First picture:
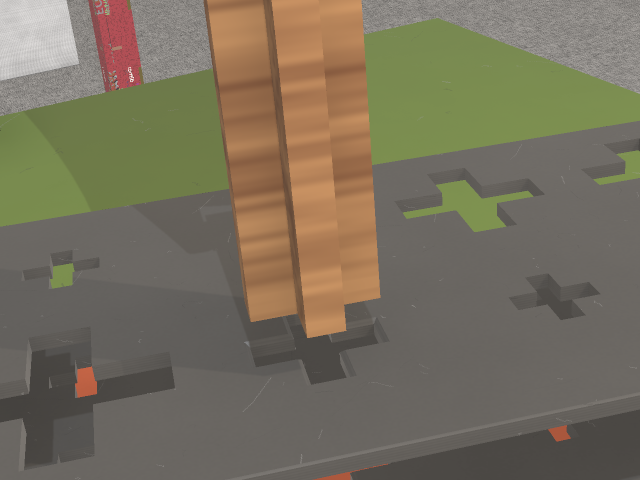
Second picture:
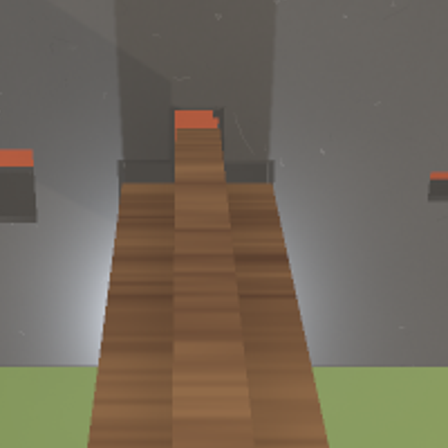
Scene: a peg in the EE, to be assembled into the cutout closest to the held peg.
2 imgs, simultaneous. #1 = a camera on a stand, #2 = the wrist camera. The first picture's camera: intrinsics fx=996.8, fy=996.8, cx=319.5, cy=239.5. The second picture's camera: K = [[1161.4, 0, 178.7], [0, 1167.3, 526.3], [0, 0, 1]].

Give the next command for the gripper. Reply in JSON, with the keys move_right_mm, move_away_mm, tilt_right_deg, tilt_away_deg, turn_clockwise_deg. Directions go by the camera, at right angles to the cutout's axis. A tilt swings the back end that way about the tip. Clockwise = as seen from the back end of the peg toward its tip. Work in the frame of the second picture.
{"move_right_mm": 0.0, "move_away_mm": 0.0, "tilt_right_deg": 0, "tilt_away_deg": 0, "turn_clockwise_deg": 0}
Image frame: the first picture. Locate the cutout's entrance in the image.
[316, 341]
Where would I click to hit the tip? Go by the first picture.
[312, 300]
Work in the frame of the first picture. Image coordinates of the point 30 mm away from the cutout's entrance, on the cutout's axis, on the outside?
[302, 207]
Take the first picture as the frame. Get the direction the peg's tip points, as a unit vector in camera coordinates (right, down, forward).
[0.08, 0.88, 0.46]
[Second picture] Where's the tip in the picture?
[197, 204]
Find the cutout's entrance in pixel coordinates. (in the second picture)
[196, 186]
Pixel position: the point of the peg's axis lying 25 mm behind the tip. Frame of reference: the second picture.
[199, 256]
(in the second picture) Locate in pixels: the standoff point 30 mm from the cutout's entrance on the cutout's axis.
[198, 245]
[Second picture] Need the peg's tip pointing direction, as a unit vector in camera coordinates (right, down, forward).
[0.00, -0.55, 0.83]
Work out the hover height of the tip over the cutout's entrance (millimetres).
10
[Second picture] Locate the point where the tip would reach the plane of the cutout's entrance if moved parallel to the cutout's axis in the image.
[196, 187]
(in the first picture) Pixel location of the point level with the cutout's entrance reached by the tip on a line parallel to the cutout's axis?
[316, 341]
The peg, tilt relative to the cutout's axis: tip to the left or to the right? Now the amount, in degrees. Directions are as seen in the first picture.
0°
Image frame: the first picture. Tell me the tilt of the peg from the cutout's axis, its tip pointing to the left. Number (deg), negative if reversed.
0
